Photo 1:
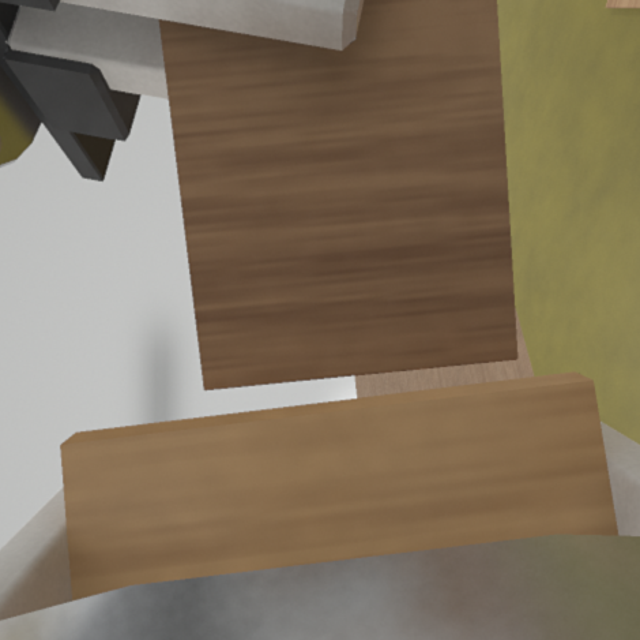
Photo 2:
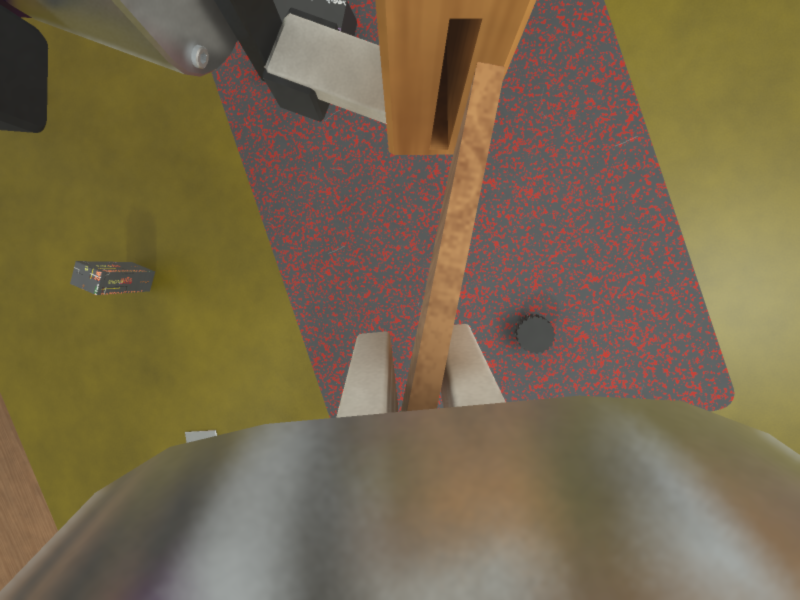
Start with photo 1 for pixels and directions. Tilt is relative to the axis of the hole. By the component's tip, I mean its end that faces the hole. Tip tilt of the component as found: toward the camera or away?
As found, the tip is tilted 12° away from the camera.
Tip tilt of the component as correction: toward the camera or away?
As correction, the tip should be tilted 12° toward the camera.
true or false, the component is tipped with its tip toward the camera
false
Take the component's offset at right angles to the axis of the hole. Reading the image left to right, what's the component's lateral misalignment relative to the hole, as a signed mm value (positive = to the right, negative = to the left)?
+1 mm
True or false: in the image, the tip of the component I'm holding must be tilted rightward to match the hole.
True
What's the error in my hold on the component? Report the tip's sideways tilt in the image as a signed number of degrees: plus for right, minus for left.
-2°
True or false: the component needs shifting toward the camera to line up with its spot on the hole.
True
